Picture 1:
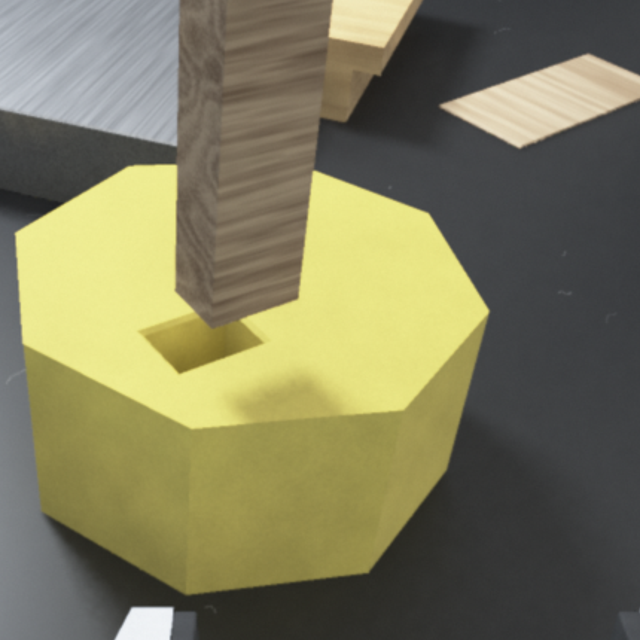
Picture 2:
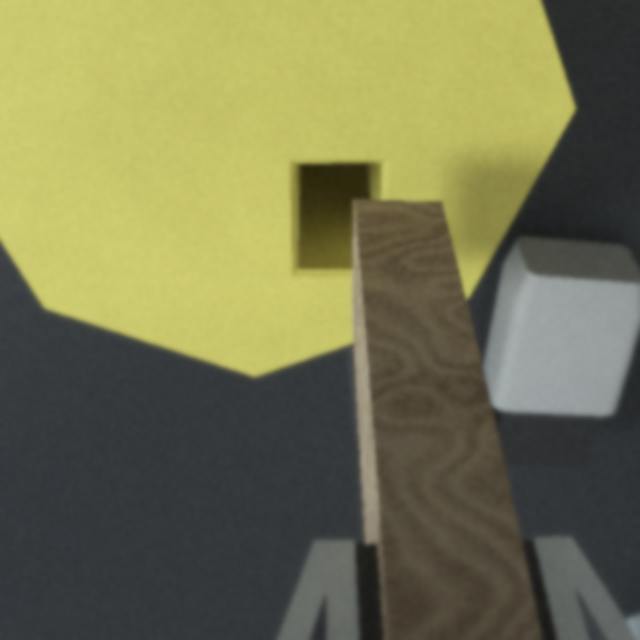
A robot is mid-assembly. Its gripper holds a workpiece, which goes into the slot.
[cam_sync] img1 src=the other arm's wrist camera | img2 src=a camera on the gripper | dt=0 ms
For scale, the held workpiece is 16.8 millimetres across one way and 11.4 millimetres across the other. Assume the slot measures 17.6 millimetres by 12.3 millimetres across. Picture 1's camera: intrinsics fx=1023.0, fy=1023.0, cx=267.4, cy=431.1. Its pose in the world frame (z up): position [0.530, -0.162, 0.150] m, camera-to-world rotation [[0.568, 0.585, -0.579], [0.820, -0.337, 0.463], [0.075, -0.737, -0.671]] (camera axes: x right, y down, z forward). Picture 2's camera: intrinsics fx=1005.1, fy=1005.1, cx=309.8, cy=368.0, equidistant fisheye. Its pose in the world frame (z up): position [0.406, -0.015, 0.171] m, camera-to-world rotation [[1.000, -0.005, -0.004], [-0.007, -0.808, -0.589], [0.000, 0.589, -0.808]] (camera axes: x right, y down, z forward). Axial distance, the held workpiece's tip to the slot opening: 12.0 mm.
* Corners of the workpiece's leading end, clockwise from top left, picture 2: (358, 202), (436, 202), (429, 302), (356, 302)
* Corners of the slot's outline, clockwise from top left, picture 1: (143, 332), (227, 303), (265, 339), (179, 370)
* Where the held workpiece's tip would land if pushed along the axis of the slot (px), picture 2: (389, 212)
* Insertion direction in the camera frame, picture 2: [0.00, -0.59, 0.81]

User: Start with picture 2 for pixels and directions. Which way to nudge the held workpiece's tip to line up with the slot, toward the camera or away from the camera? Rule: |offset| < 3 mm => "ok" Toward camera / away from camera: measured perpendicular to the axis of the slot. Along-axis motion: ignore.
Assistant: ok

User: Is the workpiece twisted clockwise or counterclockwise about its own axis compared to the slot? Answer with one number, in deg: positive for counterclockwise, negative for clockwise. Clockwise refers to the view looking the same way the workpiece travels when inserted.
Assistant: 0
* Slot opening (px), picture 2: (339, 219)
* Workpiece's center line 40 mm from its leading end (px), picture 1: (252, 58)
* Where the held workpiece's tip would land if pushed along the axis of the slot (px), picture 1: (232, 356)
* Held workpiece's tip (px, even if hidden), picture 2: (395, 253)
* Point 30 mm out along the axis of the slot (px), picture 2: (345, 336)
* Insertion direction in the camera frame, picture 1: [-0.08, 0.74, 0.67]
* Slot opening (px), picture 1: (204, 335)
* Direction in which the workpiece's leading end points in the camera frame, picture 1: [-0.08, 0.74, 0.67]
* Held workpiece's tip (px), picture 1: (236, 298)
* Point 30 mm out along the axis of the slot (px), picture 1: (211, 181)
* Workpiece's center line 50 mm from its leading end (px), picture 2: (431, 517)
